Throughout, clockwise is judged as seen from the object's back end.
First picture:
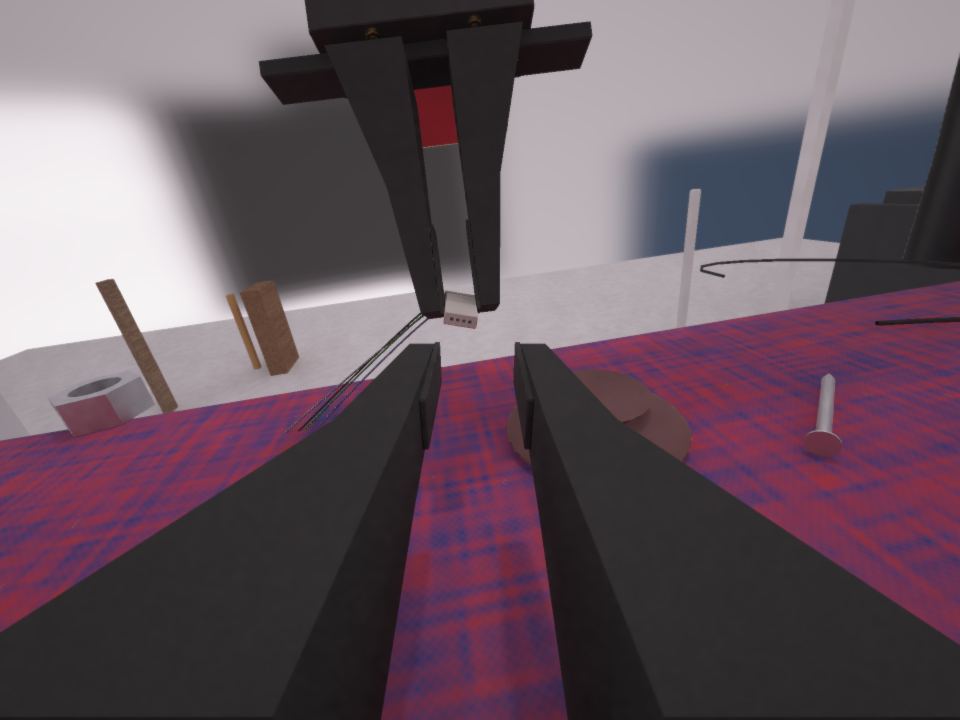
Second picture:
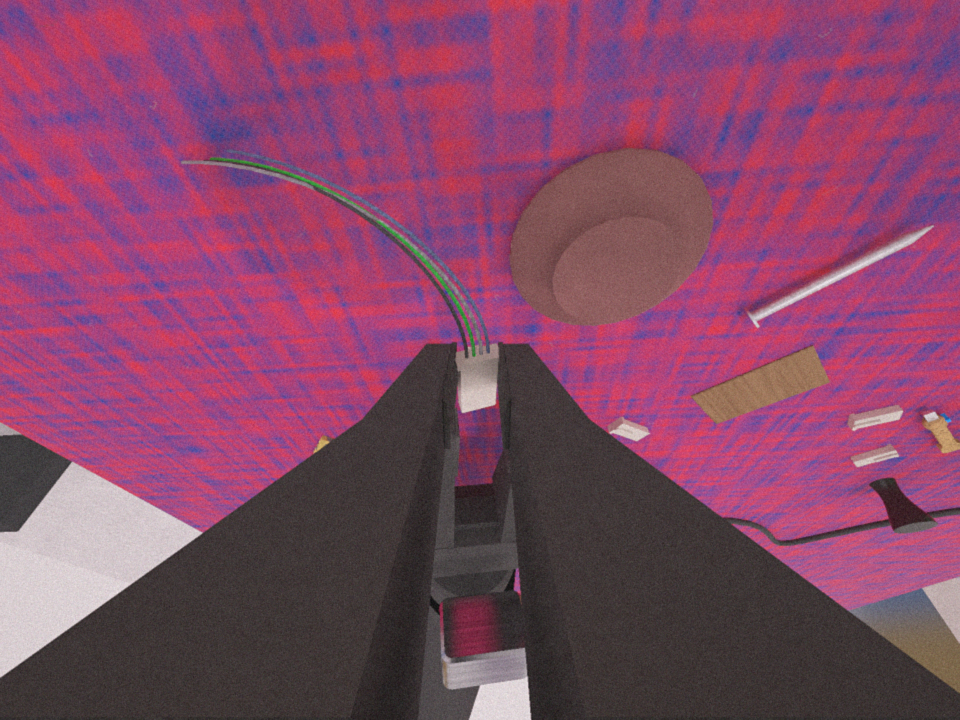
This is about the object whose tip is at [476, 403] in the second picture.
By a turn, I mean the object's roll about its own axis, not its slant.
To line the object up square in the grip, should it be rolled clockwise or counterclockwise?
Clockwise
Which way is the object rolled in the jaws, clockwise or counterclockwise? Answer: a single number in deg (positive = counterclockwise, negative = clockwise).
17
